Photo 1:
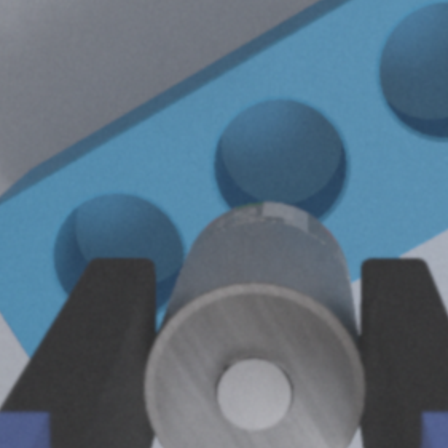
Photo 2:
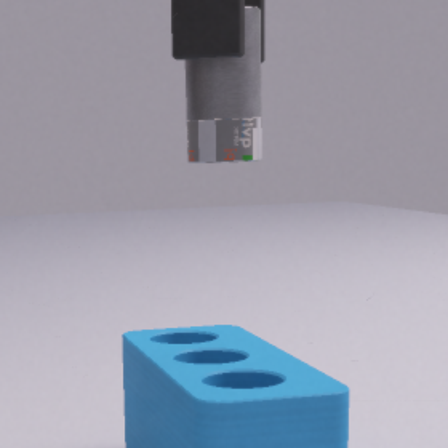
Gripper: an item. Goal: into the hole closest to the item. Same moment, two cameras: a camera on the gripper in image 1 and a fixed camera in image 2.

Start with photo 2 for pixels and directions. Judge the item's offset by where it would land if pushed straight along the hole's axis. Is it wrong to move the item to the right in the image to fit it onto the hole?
Yes
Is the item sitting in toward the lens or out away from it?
in
